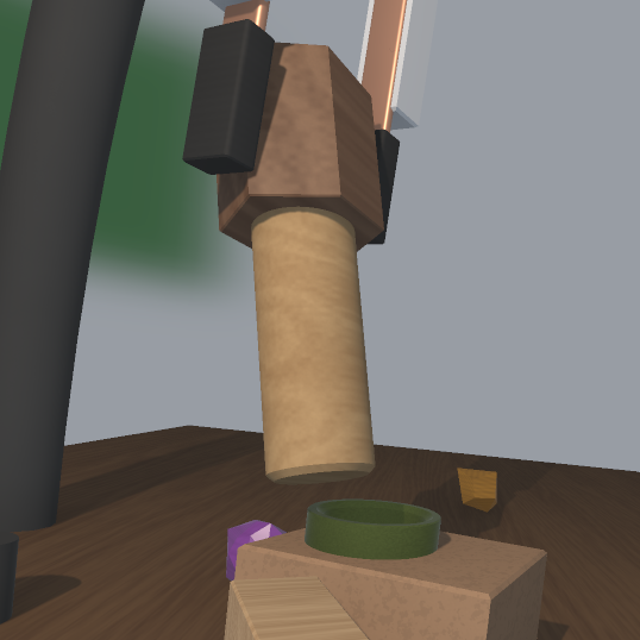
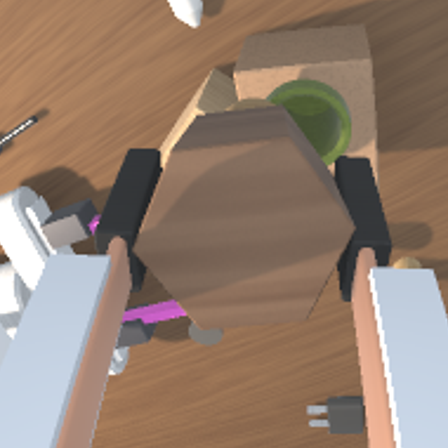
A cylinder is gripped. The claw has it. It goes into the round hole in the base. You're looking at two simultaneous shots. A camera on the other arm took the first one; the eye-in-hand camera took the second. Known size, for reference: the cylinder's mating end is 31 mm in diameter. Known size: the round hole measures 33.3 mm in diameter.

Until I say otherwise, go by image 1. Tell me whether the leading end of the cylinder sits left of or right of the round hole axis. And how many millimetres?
17.2 mm left
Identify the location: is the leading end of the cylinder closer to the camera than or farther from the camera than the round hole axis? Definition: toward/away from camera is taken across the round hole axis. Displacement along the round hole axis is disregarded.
closer
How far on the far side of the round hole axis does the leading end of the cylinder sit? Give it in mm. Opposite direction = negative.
-14.2
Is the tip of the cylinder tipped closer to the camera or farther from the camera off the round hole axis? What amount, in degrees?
15° closer
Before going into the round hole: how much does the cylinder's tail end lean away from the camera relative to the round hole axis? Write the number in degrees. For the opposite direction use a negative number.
15
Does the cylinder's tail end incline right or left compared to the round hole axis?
left
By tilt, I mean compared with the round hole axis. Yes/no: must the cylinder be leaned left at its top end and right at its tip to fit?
no
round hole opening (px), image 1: (376, 511)
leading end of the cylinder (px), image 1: (322, 477)
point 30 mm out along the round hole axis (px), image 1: (386, 420)
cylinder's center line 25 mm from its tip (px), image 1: (316, 396)
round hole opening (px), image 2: (304, 131)
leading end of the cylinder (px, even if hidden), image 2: (253, 132)
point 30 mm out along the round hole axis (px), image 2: (302, 165)
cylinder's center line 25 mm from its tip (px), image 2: (252, 144)
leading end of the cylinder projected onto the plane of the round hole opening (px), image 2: (256, 120)
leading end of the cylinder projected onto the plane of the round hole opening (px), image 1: (318, 516)
